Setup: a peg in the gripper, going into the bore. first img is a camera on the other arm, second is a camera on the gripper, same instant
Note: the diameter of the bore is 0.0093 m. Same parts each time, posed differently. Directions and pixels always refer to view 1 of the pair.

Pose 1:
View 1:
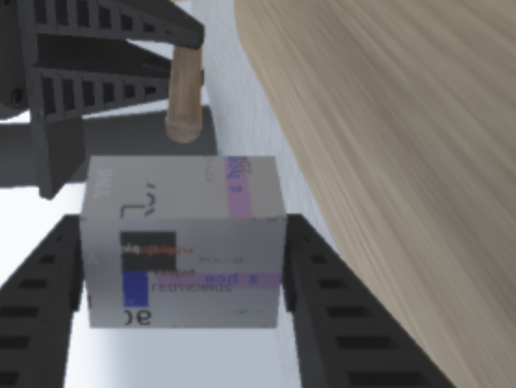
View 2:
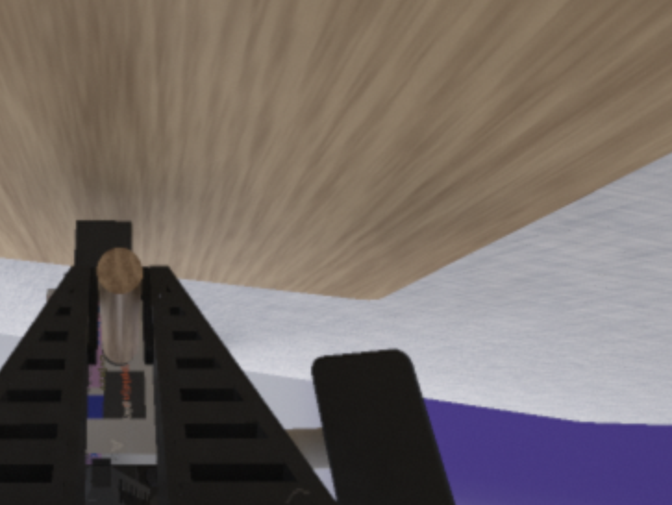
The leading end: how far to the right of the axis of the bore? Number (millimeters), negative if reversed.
-4.2

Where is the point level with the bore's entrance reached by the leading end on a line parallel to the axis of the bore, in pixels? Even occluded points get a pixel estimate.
x=183, y=191

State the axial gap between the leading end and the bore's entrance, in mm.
19.7 mm

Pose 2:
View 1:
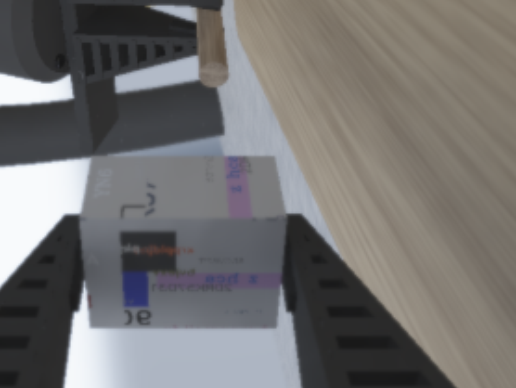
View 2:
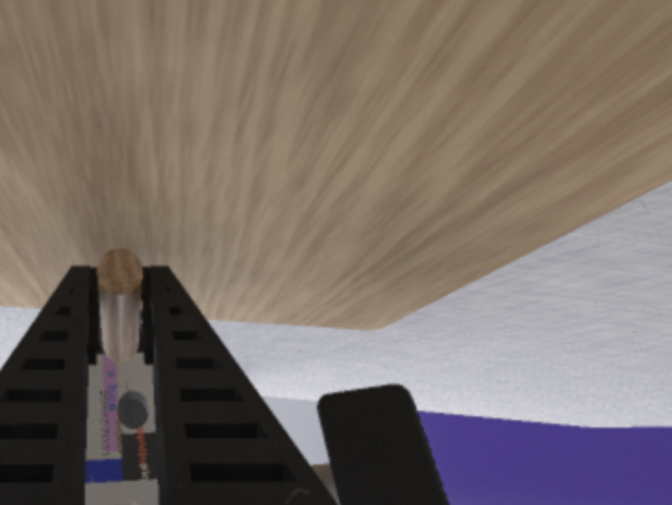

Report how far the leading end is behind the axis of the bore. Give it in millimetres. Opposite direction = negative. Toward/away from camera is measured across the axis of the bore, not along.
3.6

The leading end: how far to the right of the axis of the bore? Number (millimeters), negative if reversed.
4.2

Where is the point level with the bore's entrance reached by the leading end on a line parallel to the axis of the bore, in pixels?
x=223, y=203

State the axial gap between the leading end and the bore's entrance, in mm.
46.0 mm

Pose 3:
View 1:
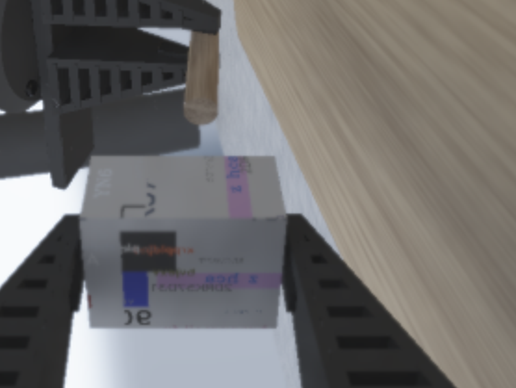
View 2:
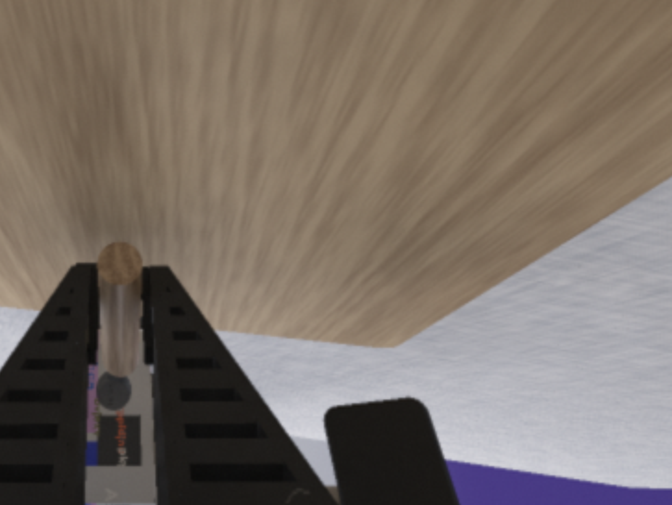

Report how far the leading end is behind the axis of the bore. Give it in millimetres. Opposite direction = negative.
-1.8

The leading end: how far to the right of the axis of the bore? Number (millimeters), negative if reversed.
0.2

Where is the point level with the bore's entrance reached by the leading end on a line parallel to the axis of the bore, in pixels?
x=203, y=184

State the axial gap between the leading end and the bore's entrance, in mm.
23.8 mm

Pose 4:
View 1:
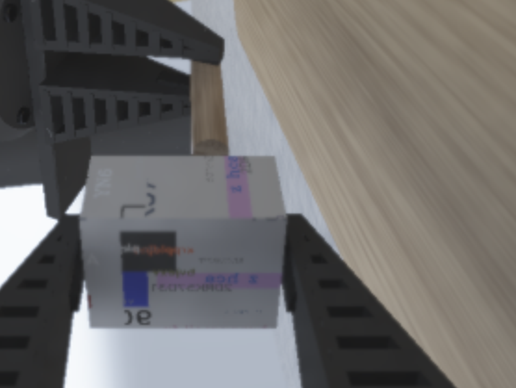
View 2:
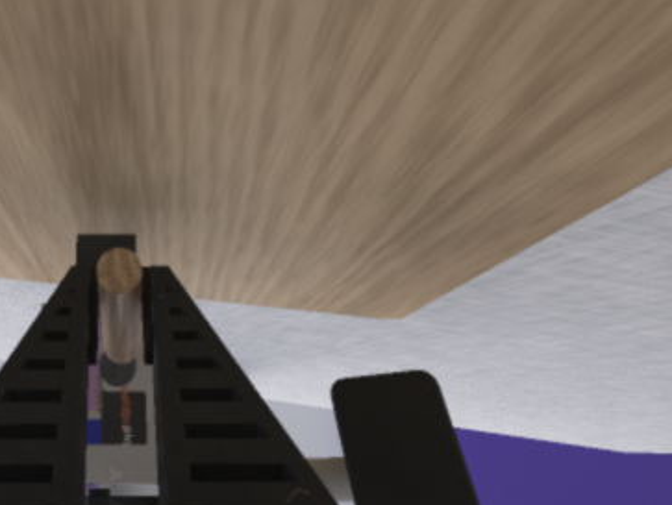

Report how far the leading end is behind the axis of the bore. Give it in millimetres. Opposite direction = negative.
-0.9

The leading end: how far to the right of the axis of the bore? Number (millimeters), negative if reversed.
2.0

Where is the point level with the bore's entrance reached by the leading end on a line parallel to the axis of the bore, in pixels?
x=212, y=187

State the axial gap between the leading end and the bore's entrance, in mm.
9.9 mm

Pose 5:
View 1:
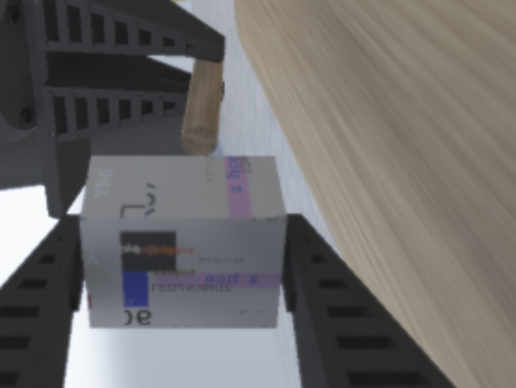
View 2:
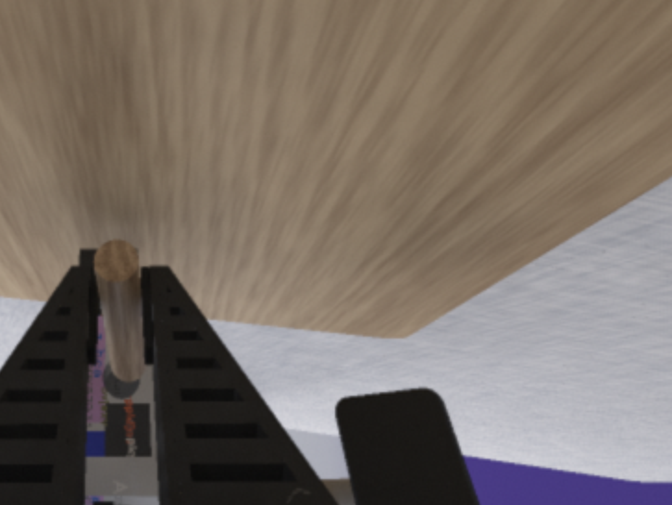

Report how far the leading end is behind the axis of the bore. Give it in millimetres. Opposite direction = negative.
-1.7

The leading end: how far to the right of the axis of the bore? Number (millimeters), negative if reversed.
-0.5

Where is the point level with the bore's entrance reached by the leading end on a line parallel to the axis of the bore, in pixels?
x=200, y=185

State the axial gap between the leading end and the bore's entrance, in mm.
13.1 mm

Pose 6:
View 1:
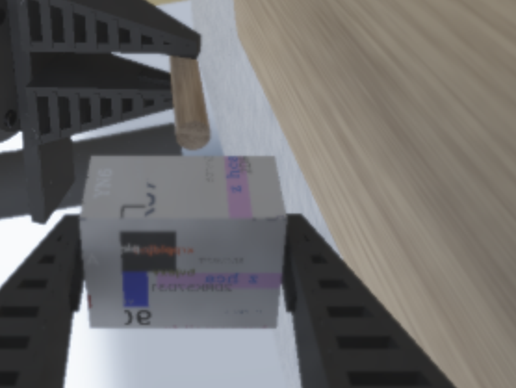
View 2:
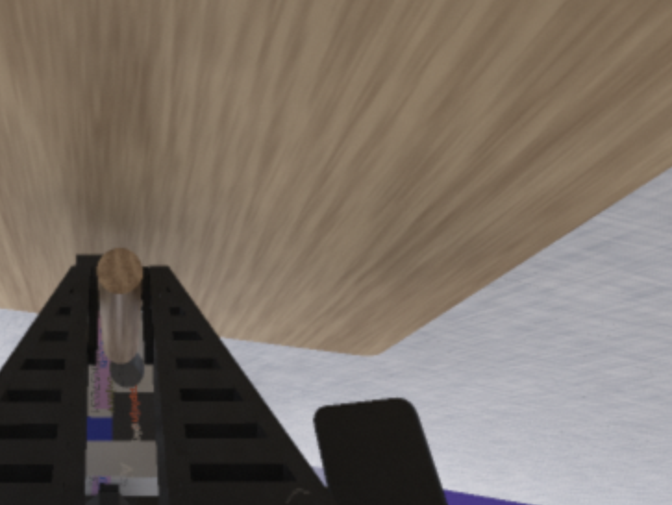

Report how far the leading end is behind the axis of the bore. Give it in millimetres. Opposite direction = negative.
2.8

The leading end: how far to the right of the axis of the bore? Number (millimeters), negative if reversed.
-1.8

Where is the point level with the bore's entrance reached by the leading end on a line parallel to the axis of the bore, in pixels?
x=195, y=201

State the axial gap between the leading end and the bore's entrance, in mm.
20.4 mm
